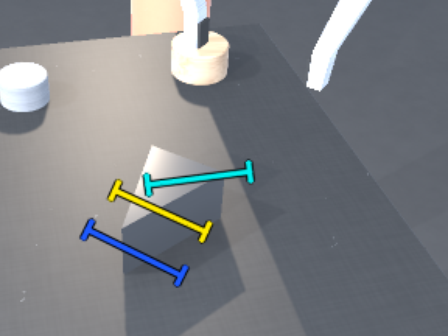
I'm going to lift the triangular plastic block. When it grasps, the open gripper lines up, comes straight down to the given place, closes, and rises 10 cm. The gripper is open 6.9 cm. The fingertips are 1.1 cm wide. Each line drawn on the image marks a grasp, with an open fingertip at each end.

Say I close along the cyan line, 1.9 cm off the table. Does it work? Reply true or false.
false
